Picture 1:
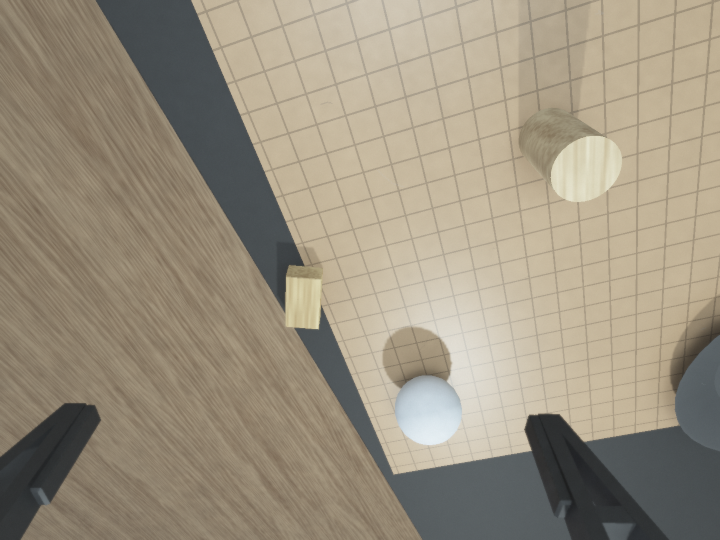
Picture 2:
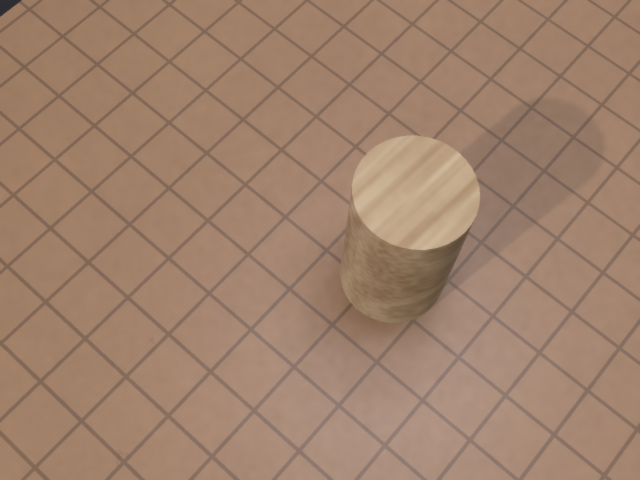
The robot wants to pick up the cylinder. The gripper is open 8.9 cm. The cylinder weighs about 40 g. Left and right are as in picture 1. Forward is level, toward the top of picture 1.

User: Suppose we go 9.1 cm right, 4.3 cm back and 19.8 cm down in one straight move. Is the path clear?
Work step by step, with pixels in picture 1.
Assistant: Path of the gripper's tip: (311, 416) to (495, 211)
Height above the table: 23.8 cm to 3.9 cm
Nothing is in the way.
Answer: Yes
